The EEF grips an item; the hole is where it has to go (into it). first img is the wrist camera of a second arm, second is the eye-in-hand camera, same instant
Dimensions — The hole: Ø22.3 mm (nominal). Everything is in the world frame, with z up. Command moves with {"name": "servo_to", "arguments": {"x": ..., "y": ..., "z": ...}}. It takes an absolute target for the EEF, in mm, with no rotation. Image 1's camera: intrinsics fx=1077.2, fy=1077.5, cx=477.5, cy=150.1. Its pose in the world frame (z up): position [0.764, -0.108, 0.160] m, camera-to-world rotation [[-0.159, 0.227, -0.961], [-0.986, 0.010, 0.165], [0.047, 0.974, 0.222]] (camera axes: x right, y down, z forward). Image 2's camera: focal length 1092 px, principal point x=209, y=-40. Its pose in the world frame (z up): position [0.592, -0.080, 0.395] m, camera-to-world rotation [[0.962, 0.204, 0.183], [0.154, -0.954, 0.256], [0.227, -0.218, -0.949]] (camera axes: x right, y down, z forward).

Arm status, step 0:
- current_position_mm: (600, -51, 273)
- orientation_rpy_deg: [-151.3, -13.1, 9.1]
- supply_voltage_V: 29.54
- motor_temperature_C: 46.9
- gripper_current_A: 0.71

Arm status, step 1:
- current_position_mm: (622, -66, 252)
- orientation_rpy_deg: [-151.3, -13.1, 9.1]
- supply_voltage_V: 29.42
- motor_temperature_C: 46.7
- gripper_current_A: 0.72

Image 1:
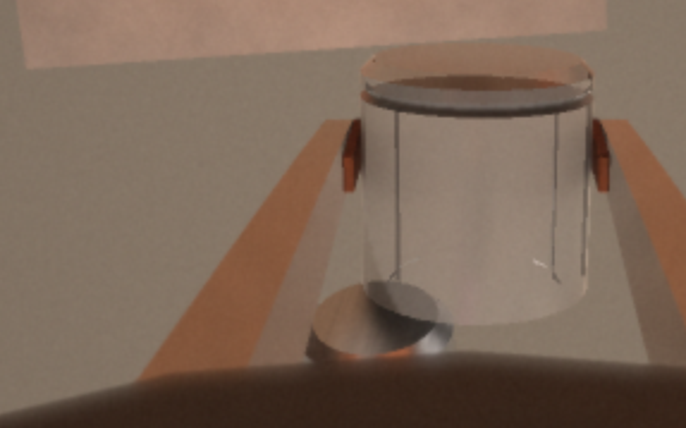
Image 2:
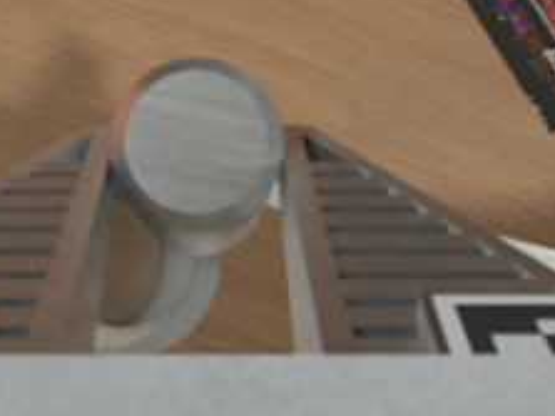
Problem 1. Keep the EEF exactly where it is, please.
{"name": "servo_to", "arguments": {"x": 622, "y": -66, "z": 252}}

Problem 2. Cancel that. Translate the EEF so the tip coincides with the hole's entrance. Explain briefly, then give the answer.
Now at (622, -66, 252)
Move by (-10, -12, -1)
x: 622 - 10 = 612
y: -66 - 12 = -78
z: 252 - 1 = 251
So: {"name": "servo_to", "arguments": {"x": 612, "y": -78, "z": 251}}

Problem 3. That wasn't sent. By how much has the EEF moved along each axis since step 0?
(22, -15, -21)

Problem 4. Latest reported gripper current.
0.72 A
